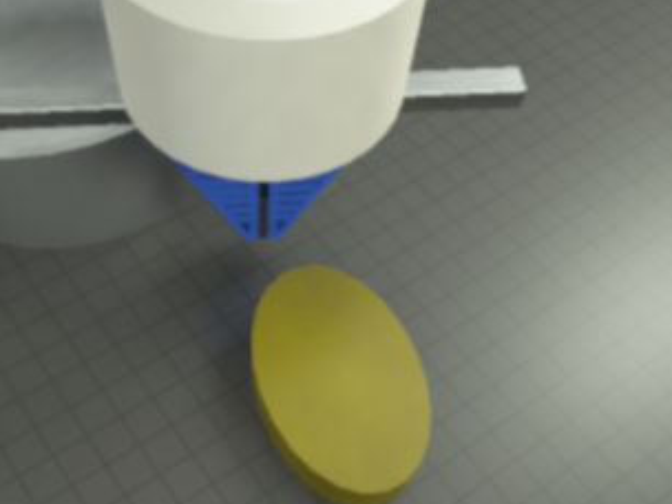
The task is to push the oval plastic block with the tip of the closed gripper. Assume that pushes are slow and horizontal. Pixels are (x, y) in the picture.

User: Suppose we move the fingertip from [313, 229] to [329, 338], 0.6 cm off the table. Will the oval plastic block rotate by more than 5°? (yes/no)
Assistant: no
